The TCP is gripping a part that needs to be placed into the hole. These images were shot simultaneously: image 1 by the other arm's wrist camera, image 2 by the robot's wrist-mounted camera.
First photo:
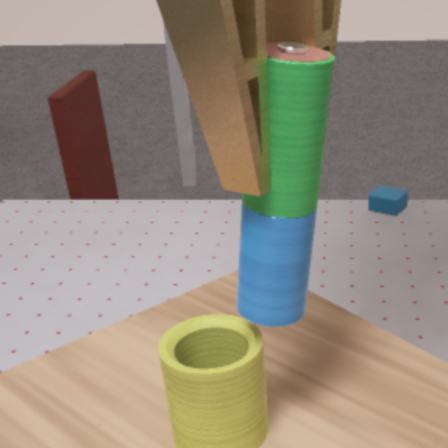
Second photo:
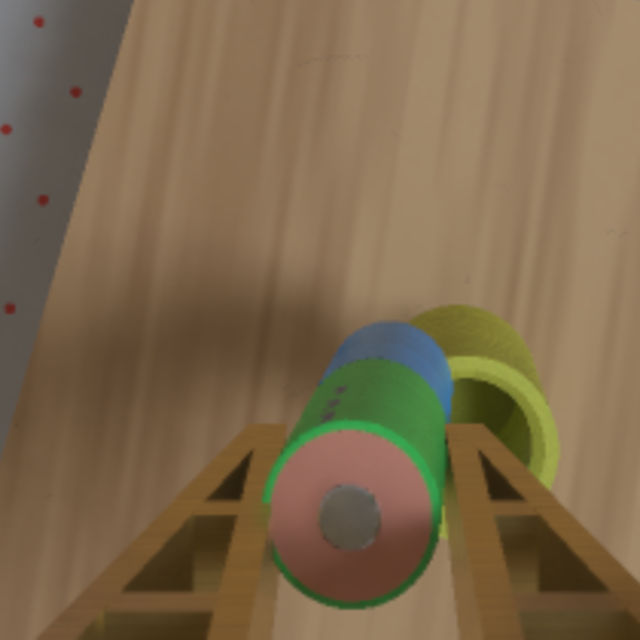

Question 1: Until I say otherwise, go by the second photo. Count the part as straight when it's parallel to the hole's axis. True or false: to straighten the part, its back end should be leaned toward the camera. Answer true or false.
false
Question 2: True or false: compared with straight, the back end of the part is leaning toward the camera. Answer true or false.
true
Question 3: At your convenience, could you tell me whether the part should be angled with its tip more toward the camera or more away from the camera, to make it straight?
Toward
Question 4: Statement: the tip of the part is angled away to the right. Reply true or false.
true
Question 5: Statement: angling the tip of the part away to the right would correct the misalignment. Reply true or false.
false
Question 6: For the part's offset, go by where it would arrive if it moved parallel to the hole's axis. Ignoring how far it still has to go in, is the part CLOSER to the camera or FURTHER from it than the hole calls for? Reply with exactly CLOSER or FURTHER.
CLOSER
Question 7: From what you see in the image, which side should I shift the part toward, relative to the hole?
The right
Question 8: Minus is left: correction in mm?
10.8 mm
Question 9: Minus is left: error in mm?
-10.8 mm
